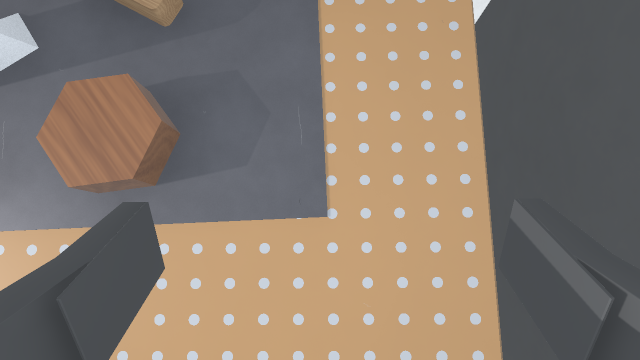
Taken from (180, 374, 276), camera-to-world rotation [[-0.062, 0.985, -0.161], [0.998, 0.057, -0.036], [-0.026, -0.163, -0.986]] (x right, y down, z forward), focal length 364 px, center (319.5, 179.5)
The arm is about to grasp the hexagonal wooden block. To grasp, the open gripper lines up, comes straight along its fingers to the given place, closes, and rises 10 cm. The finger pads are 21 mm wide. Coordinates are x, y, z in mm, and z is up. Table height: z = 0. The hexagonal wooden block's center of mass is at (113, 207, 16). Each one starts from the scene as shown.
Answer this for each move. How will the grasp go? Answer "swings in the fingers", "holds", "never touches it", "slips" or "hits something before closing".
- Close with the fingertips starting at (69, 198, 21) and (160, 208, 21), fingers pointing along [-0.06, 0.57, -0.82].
holds
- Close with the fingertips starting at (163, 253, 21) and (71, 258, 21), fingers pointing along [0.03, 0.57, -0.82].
slips
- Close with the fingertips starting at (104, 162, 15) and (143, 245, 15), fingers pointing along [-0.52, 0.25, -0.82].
holds
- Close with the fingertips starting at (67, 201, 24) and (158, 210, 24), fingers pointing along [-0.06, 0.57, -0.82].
holds
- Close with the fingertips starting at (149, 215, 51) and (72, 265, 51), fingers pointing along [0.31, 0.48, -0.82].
never touches it
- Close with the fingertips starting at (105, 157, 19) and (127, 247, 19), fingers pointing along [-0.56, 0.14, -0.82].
holds
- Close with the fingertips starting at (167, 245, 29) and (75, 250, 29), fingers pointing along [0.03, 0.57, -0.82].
slips
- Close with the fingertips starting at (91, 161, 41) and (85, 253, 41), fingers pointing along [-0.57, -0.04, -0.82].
never touches it
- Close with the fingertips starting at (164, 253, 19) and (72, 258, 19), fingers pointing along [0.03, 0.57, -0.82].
slips
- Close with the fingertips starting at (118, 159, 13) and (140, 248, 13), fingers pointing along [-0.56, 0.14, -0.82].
holds
